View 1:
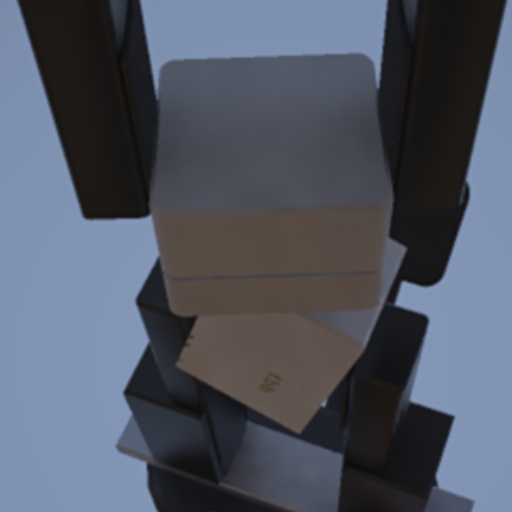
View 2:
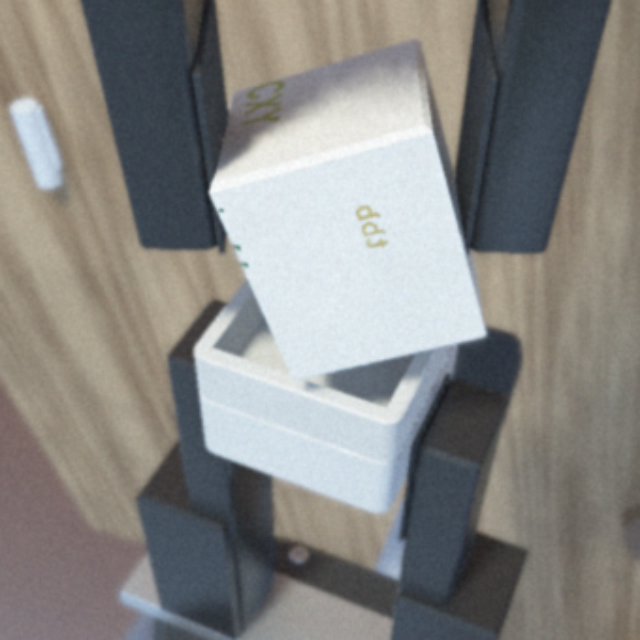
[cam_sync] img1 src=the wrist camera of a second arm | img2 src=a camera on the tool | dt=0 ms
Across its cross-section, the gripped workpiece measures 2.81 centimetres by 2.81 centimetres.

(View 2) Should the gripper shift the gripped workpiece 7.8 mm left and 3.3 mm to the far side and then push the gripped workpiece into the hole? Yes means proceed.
No. Tilt the gripped workpiece's back end 19 degrees right and 7 degrees to the near side, pivoting on its leading end. Twist it 24 degrees clockwise, as seen from its back end. Then make that move, and push it straight in.
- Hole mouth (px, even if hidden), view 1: (272, 235)
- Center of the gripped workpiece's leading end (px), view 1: (320, 256)
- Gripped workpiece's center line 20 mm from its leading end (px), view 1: (282, 318)
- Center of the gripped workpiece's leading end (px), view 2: (387, 304)
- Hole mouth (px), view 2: (336, 316)
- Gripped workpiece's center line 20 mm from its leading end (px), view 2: (348, 191)
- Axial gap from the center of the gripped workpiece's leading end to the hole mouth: 6.5 mm
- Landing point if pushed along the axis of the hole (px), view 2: (384, 334)
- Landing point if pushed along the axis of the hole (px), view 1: (321, 231)
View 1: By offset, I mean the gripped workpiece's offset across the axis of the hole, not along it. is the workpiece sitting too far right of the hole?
yes
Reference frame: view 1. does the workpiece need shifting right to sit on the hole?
no
